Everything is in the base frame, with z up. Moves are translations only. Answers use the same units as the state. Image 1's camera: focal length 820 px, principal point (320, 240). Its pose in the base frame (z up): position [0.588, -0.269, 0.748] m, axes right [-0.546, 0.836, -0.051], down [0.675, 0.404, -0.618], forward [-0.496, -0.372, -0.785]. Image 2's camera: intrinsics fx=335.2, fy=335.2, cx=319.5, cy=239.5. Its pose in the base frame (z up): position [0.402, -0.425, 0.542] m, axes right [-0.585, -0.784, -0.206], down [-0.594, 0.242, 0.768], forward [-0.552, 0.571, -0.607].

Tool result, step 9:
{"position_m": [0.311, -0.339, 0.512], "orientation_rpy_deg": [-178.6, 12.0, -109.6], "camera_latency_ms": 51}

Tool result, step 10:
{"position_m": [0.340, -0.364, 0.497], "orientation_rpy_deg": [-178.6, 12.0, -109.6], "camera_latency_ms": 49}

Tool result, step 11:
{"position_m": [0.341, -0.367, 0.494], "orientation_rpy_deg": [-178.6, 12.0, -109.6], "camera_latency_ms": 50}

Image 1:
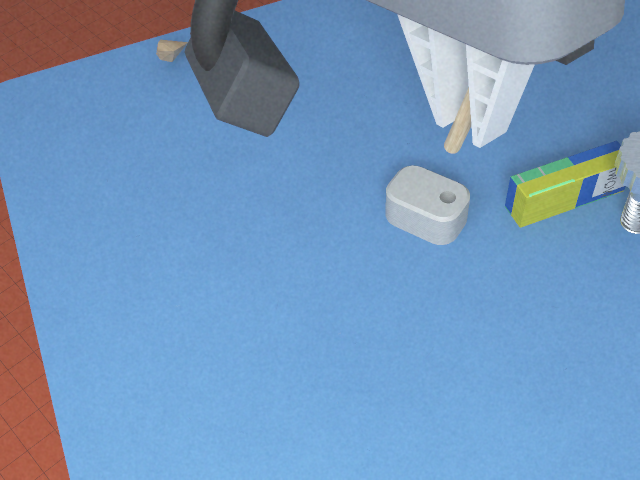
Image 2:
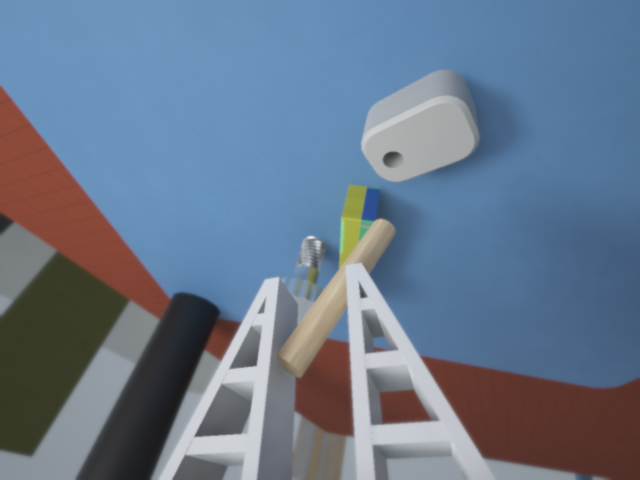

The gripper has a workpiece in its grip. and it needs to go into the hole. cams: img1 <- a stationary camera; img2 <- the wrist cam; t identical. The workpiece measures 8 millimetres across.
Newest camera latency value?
50 ms
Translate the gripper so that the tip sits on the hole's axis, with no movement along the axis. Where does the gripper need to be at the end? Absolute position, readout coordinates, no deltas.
[0.340, -0.367, 0.494]
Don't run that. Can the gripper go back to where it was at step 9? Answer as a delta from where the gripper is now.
[-0.030, 0.028, 0.018]
